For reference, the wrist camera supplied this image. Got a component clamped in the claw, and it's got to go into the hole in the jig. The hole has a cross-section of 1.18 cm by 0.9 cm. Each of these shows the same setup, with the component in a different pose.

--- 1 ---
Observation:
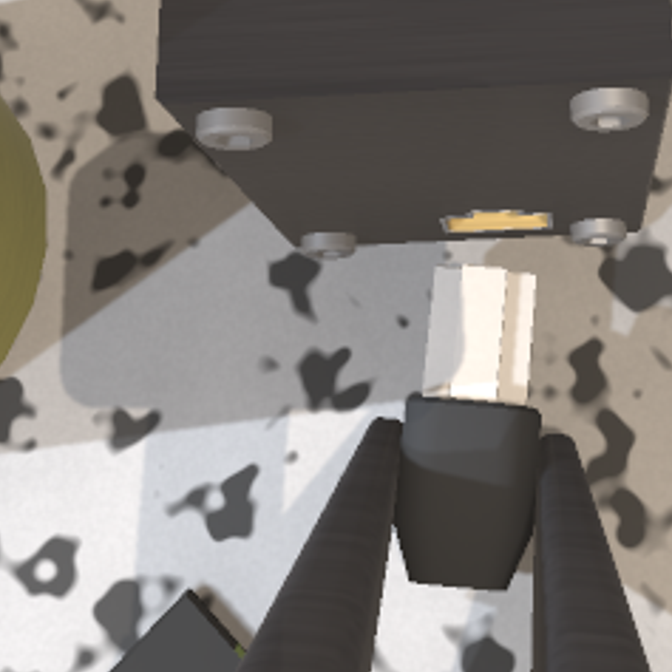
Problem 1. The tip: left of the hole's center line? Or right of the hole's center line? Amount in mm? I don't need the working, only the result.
Left, 1.4 mm
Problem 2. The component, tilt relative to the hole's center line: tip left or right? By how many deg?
Right, 7.2°
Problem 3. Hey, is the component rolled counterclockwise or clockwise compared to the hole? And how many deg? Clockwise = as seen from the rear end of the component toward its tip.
Clockwise, 1.2°
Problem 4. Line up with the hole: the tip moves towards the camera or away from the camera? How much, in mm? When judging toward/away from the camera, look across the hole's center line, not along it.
Towards, 0.3 mm
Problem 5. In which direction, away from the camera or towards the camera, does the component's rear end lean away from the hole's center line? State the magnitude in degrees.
Away, 0.8°
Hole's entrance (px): (497, 222)

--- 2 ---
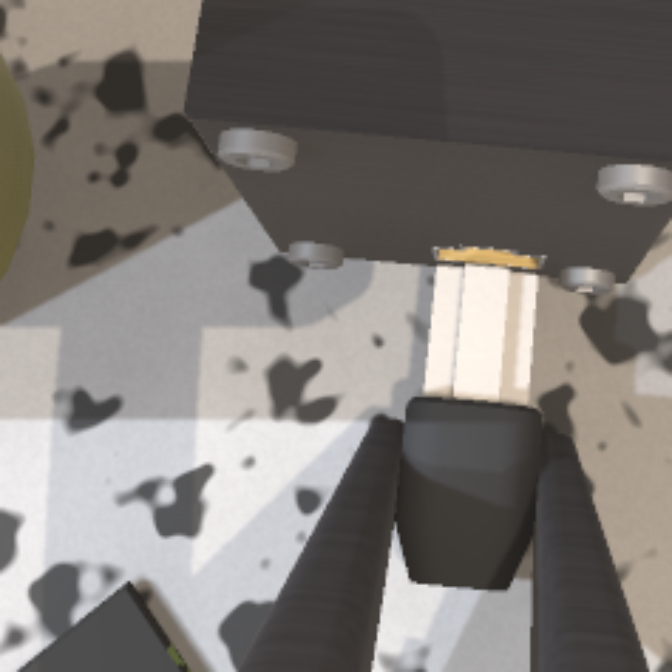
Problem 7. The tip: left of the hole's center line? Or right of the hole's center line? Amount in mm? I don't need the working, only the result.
0.0 mm
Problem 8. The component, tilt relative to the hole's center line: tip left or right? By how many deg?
0.0°
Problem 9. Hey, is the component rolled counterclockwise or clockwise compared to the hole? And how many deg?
0.0°
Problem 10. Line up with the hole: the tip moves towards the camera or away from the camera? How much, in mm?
0.0 mm
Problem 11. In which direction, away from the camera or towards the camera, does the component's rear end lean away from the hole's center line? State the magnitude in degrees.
0.0°
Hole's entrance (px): (488, 258)

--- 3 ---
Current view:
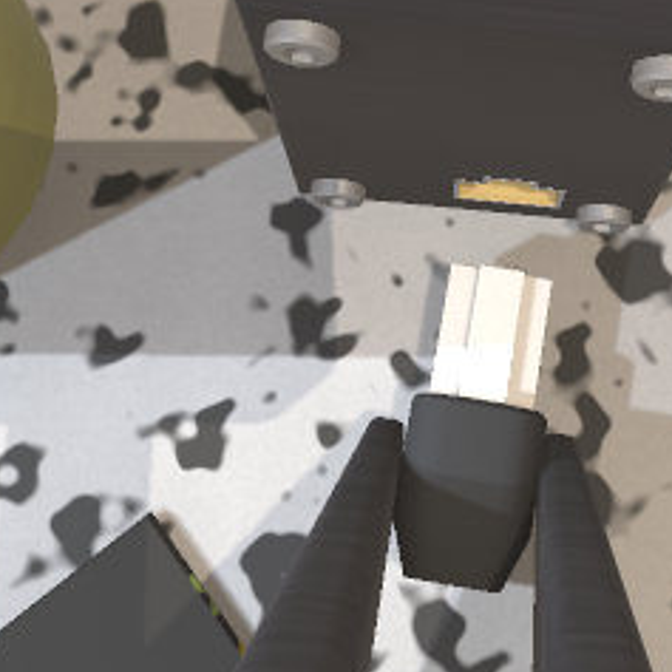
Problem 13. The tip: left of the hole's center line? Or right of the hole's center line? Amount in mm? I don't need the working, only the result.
Left, 0.1 mm
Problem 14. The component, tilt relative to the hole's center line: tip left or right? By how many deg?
Right, 4.2°
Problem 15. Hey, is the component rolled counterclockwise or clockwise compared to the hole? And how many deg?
Clockwise, 0.2°
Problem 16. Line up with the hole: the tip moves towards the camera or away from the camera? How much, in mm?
0.0 mm
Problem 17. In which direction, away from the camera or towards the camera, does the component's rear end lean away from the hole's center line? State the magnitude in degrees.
Away, 1.9°
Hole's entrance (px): (508, 194)

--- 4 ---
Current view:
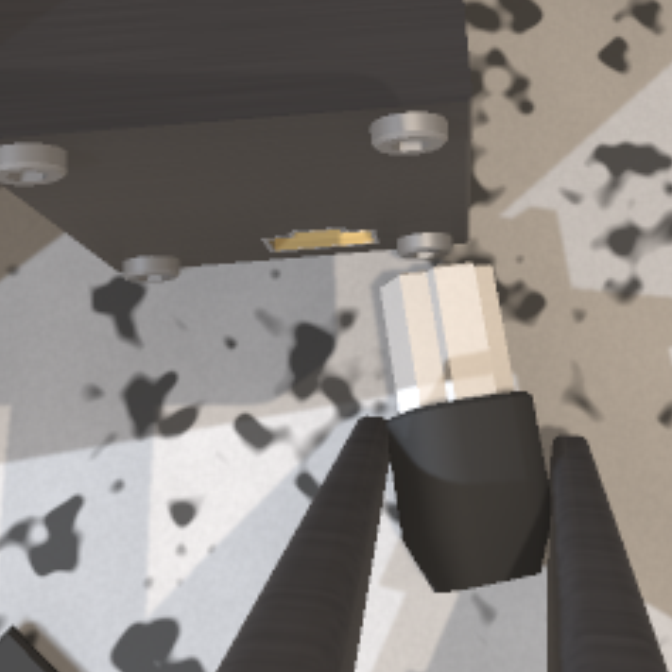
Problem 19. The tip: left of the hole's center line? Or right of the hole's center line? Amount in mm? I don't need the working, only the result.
Right, 13.0 mm
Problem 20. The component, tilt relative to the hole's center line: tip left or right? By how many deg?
Left, 5.2°
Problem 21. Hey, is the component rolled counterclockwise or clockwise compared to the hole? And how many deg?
Clockwise, 22.6°
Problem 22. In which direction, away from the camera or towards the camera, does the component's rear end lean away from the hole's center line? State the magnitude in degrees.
0.0°
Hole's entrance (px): (321, 240)

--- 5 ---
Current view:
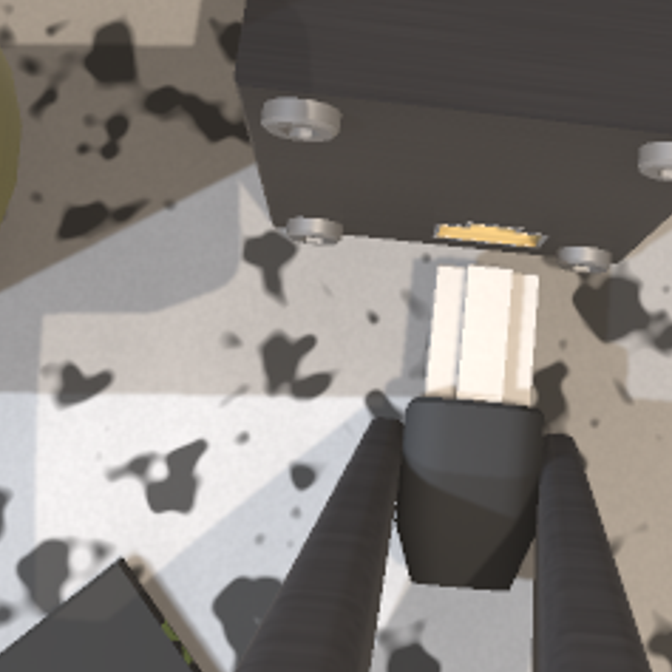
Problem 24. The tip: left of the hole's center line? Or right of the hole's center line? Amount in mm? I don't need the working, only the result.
0.0 mm
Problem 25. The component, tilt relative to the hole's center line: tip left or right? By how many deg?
Left, 0.2°
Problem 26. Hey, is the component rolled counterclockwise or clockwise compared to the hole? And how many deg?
0.0°
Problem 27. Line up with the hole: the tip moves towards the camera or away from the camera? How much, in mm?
Away, 0.1 mm
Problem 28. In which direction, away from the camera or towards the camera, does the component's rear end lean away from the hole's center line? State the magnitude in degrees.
0.0°
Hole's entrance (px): (489, 236)

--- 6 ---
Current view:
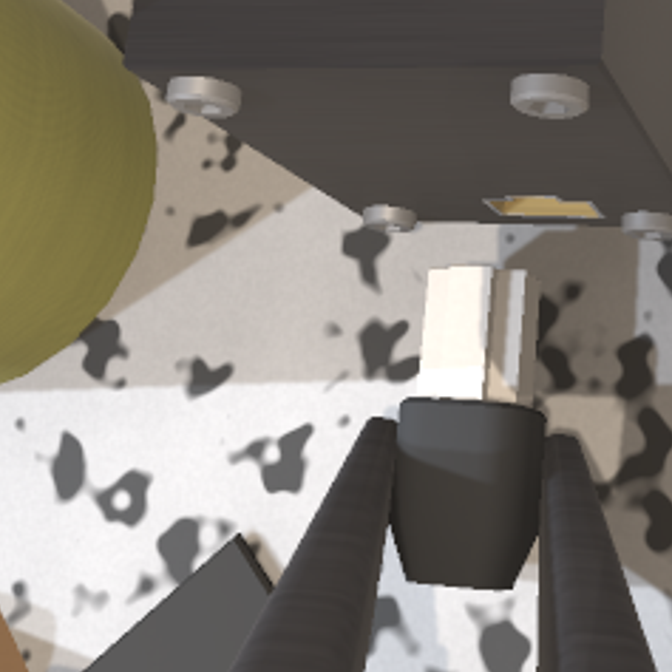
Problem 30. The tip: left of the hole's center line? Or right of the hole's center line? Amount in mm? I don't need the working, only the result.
Left, 6.2 mm
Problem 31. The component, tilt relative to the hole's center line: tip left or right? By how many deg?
Left, 0.3°
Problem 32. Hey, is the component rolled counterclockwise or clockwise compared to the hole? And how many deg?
Counterclockwise, 0.8°
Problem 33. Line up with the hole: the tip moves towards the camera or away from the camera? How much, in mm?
Towards, 2.0 mm
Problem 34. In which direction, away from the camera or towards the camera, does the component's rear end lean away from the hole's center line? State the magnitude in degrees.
Towards, 0.1°
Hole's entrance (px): (543, 208)

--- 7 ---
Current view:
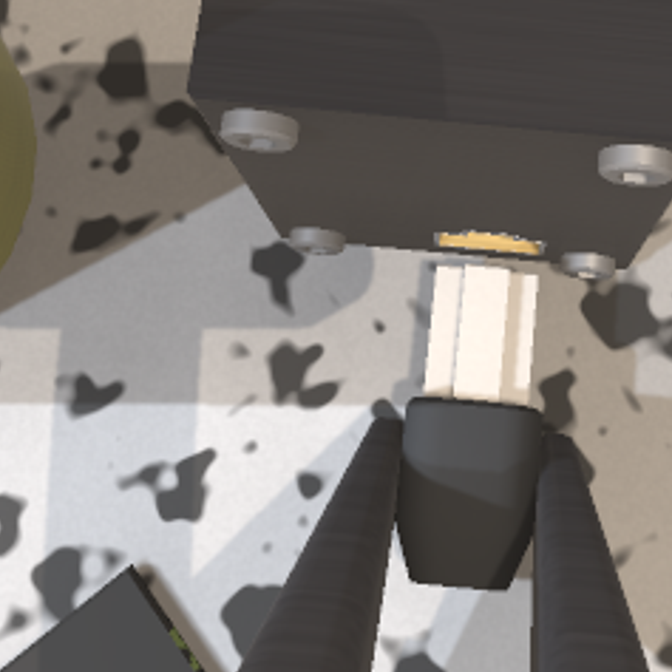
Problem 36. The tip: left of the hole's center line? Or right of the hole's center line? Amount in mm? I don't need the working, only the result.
0.0 mm
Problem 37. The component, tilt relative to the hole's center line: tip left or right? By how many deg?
0.0°
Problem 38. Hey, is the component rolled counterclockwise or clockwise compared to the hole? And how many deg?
0.0°
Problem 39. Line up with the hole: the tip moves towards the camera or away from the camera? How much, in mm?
0.0 mm
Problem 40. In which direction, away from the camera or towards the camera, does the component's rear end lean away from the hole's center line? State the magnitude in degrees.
0.0°
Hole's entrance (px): (489, 243)
